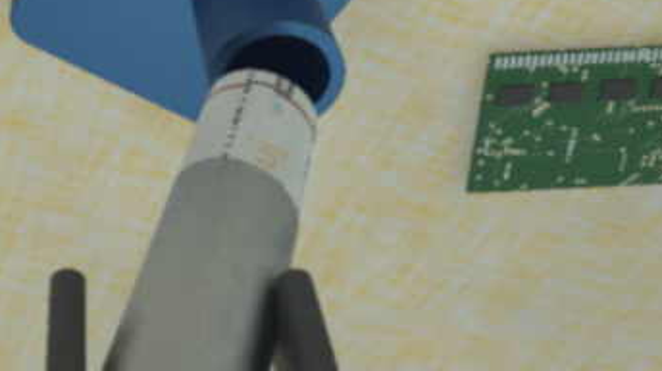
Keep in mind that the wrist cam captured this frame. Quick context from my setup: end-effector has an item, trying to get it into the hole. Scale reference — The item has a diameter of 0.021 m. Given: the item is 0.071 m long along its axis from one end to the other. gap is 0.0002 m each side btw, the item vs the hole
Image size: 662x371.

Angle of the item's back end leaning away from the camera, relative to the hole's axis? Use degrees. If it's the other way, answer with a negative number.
-7.0

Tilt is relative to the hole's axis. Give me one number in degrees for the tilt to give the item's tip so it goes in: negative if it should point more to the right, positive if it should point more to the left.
+19.6°

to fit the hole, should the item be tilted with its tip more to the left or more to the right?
left
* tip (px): (261, 115)
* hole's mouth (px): (276, 78)
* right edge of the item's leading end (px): (316, 114)
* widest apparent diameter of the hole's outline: 109 px
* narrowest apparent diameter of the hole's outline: 85 px
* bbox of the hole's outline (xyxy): [222, 34, 330, 120]
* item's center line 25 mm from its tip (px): (232, 212)
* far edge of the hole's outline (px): (288, 118)

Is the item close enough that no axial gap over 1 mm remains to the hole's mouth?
no
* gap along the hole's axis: 10.5 mm
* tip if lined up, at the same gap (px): (287, 114)
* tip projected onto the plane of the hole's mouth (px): (251, 80)
